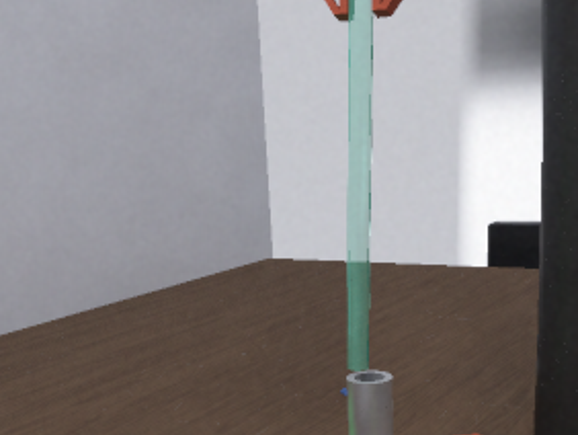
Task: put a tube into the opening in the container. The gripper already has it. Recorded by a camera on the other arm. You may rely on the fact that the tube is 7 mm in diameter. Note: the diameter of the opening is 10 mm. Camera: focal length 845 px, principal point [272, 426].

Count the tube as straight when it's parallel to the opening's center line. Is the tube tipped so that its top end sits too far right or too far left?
right
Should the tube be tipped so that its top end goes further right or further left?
left
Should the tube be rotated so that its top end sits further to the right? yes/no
no
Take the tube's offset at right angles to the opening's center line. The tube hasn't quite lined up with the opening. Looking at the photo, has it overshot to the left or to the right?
It has overshot to the left.
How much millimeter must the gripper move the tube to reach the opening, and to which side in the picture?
3.7 mm to the right
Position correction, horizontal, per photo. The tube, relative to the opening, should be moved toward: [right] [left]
Right
